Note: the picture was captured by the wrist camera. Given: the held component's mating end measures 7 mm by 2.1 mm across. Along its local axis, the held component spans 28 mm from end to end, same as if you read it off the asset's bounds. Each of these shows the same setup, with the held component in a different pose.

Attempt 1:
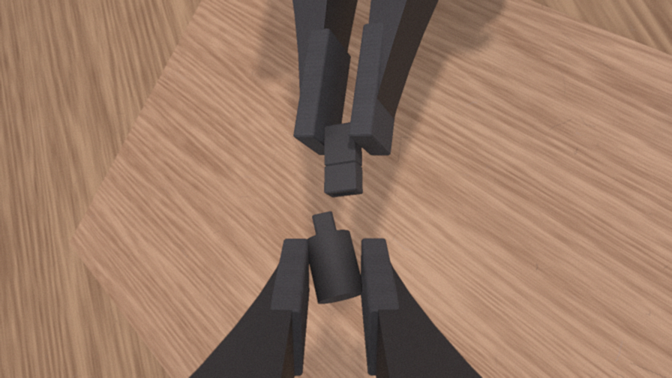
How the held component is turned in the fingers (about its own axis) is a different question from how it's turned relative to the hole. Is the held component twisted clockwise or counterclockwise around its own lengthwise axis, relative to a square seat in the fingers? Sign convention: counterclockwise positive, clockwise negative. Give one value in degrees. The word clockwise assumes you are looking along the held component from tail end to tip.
+1
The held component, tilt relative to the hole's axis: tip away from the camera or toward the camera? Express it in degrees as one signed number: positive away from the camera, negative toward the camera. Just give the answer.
+5
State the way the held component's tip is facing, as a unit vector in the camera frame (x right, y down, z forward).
[-0.23, -0.91, 0.35]

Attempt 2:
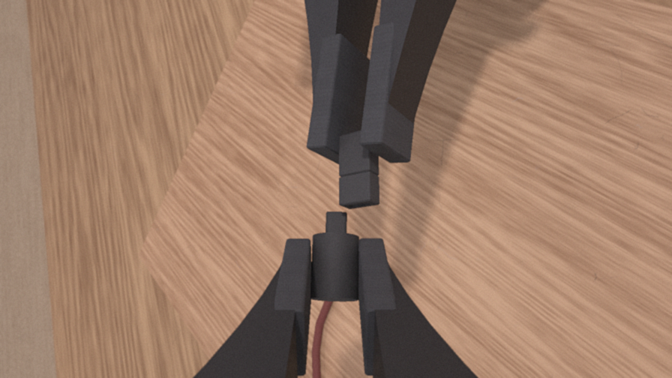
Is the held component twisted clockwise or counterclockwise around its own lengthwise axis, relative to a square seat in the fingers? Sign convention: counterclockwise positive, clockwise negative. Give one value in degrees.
0
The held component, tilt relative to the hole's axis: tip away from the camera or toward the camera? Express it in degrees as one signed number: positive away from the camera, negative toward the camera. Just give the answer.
+1
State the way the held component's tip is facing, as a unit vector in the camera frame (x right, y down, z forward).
[0.03, -0.95, 0.30]

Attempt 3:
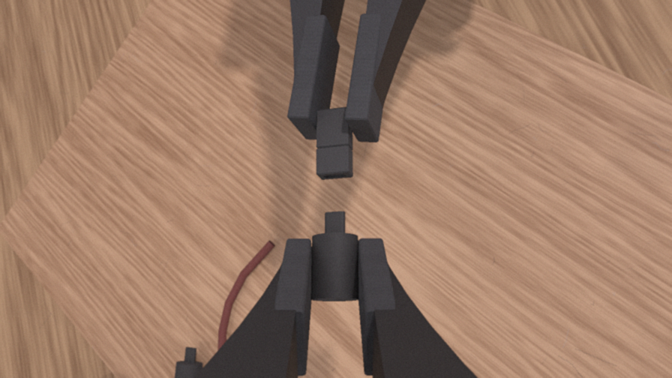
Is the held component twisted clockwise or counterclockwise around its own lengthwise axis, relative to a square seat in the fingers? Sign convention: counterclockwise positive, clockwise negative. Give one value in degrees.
+15
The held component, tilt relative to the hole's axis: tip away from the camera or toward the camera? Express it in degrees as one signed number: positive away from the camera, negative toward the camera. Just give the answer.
0
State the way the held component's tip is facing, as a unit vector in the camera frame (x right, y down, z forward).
[0.00, -0.96, 0.29]

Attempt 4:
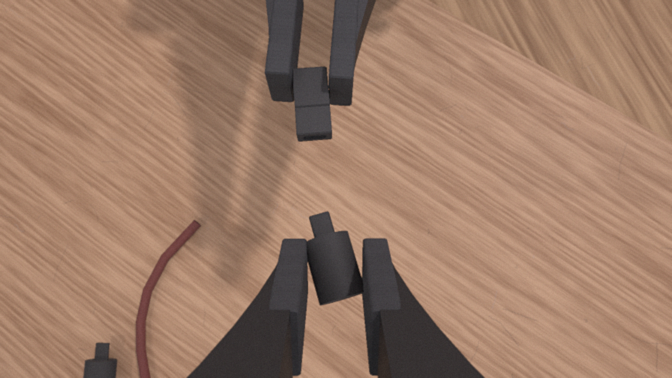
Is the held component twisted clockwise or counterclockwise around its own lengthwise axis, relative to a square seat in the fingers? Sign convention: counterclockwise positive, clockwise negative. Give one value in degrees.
0
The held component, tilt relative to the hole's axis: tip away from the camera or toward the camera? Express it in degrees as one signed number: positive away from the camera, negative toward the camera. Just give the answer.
0
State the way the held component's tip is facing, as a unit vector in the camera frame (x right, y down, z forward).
[-0.28, -0.92, 0.26]

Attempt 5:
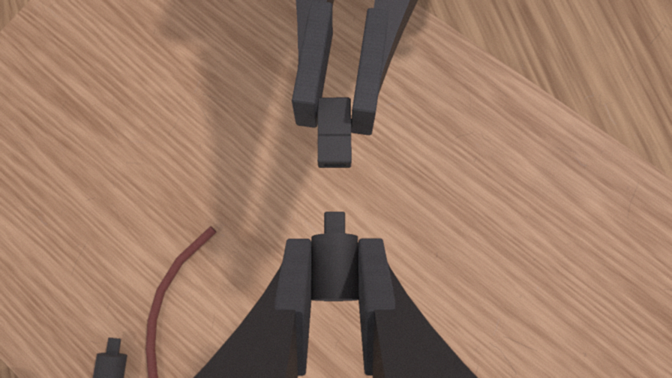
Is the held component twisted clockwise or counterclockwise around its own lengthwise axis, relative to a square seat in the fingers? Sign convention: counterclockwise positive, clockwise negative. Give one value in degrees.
0
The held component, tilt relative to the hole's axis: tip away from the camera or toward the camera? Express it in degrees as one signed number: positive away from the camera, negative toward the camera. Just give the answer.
0
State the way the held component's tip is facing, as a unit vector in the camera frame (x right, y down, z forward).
[0.00, -0.96, 0.28]

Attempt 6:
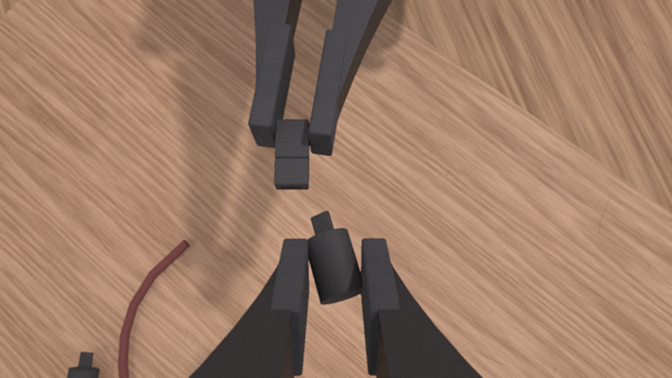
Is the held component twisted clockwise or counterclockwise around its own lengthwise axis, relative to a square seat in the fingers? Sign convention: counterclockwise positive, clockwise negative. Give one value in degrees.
+27
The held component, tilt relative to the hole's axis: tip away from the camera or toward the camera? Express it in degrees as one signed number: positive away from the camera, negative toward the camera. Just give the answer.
+8
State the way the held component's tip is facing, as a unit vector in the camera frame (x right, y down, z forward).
[-0.27, -0.89, 0.37]

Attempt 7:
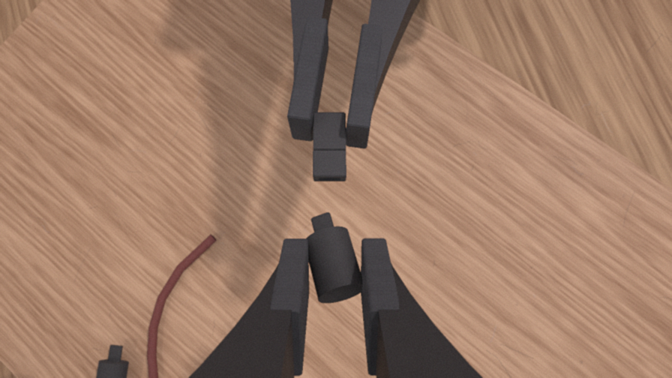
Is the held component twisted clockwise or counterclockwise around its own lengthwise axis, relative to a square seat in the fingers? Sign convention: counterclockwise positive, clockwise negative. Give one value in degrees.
+14
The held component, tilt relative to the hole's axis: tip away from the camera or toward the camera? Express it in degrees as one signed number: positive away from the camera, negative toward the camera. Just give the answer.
+16
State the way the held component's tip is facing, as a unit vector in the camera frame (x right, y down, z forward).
[-0.25, -0.82, 0.51]
